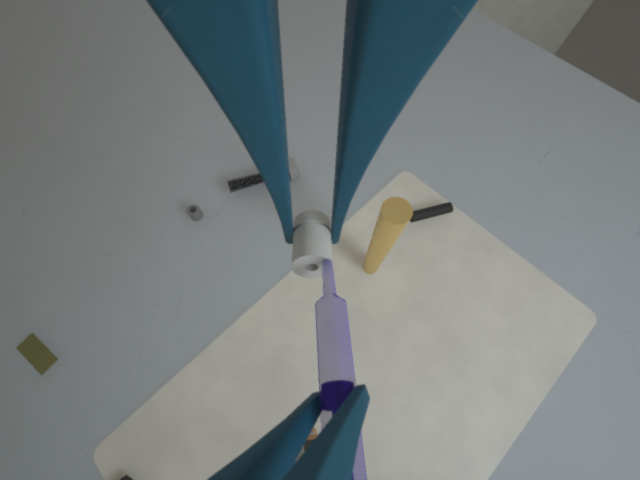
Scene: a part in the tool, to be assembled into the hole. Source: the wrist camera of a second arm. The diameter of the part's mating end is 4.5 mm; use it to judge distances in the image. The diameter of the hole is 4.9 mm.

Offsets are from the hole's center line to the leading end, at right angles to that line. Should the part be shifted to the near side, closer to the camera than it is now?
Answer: No
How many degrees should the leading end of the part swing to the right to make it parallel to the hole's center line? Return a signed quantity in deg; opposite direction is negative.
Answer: 2
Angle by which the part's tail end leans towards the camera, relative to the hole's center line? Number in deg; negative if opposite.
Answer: -1
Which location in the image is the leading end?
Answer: (327, 261)
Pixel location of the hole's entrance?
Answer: (312, 267)
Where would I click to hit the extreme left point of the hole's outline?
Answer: (305, 267)
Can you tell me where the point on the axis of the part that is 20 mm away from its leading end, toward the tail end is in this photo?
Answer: (331, 311)
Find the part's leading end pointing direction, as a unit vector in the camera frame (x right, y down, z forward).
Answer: [-0.04, -0.79, 0.61]
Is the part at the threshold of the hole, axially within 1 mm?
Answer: Yes
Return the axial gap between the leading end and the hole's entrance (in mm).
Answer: 0.4
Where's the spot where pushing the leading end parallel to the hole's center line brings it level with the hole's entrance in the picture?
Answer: (327, 260)
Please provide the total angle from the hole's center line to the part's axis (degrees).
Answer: 3
